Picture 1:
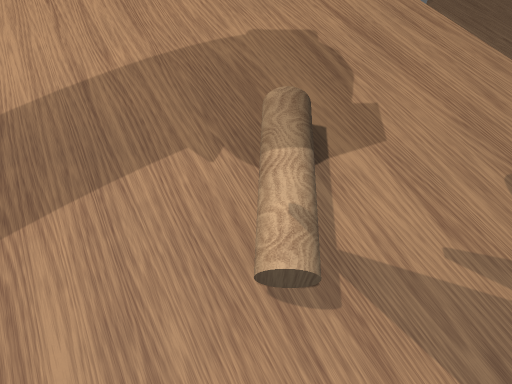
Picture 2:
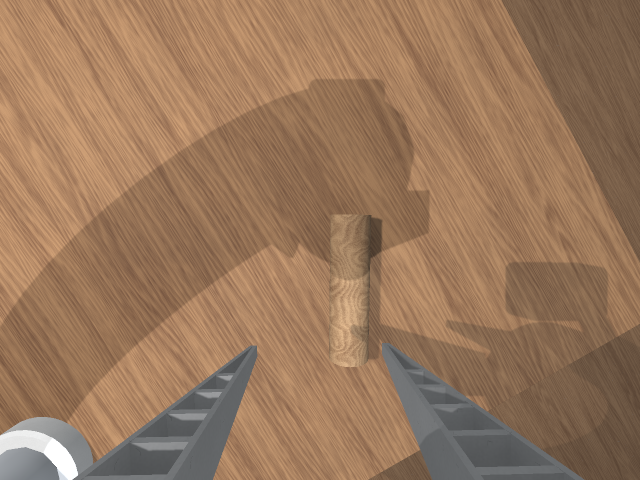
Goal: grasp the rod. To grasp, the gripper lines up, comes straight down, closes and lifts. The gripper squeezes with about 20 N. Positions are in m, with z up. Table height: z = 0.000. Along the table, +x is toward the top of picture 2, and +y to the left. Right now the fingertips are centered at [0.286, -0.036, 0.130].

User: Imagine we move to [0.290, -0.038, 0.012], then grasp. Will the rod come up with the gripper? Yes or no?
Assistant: No
